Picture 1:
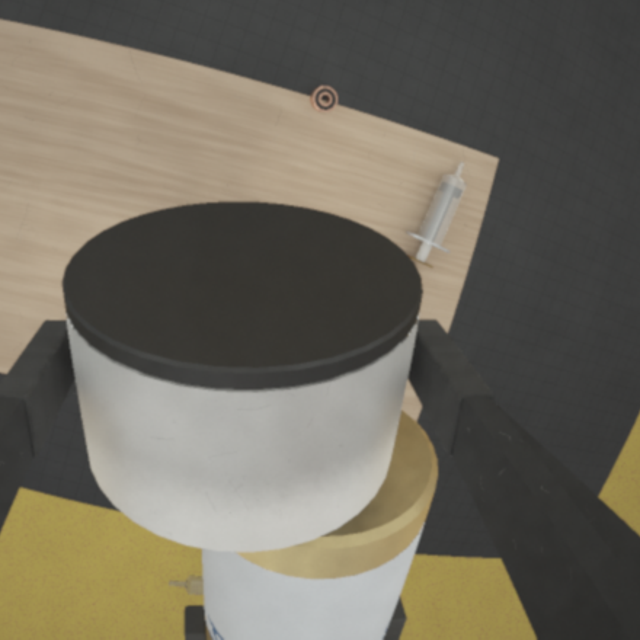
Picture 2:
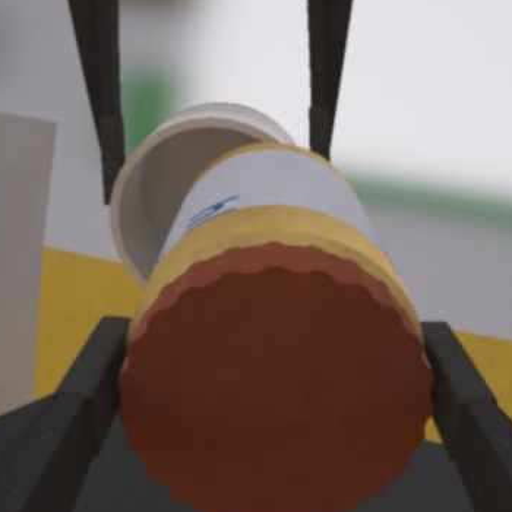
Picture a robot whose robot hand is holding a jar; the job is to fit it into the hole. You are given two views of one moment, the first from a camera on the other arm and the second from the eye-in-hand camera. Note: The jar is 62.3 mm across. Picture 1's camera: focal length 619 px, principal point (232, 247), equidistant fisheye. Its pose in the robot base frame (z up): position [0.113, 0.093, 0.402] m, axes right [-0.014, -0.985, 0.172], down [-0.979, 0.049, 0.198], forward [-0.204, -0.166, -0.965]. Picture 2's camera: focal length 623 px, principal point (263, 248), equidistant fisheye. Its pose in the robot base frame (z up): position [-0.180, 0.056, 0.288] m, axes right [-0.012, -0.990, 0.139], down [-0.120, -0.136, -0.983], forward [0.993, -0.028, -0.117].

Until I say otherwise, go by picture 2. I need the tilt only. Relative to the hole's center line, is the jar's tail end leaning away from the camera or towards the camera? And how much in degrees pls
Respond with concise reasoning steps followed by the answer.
Leading end at (270, 231)
50 mm back along its center line: (272, 290)
If it were straight, that would be at (272, 290)
The difference has a component of 0.0 px away from the camera
At about 3.45 px/mm, that's 0.0 / 3.45 = 0.0 mm
Its tail end leans asin(0.0 / 50) = 0° that way
Answer: 0°
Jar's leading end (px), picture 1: (320, 449)
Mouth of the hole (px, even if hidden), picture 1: (239, 432)
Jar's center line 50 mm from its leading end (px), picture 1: (304, 562)
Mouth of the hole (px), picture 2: (212, 221)
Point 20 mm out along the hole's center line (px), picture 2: (207, 240)
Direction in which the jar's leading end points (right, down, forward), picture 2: [0.00, -0.34, 0.94]
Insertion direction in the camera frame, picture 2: [0.00, -0.34, 0.94]
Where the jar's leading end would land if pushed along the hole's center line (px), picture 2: (270, 224)
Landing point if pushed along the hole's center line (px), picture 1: (322, 426)
